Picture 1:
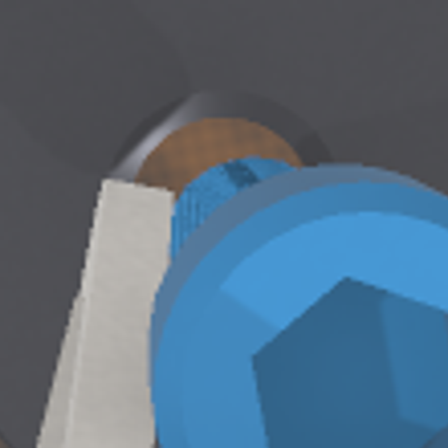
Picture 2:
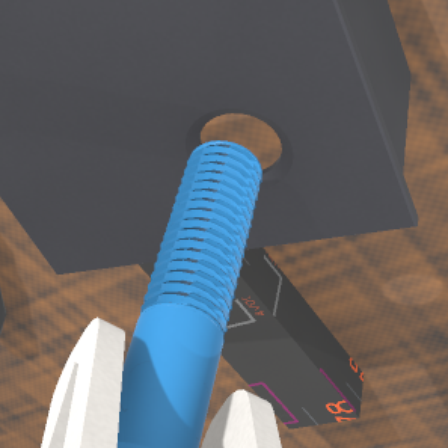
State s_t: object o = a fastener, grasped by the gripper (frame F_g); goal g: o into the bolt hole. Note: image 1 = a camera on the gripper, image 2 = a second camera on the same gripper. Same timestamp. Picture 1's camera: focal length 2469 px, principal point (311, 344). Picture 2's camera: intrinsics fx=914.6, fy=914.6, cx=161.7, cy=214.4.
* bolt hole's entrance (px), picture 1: (224, 212)
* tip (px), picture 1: (251, 240)
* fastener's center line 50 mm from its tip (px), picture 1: (328, 344)
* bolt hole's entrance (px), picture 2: (238, 151)
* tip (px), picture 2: (225, 167)
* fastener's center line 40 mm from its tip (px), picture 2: (166, 382)
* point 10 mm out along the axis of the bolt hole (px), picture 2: (227, 194)
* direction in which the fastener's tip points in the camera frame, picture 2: [0.23, -0.71, 0.66]
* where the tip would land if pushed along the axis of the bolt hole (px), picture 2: (232, 142)
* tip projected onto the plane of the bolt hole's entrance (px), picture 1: (244, 230)
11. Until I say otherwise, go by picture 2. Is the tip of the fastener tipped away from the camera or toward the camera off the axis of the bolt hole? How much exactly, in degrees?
toward, 1°
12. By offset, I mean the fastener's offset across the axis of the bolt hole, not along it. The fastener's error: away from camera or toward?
Toward the camera.
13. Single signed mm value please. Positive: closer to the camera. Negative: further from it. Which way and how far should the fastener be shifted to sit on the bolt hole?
-1.5
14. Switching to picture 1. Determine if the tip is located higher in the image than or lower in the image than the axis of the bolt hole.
lower
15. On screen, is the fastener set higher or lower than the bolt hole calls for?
lower
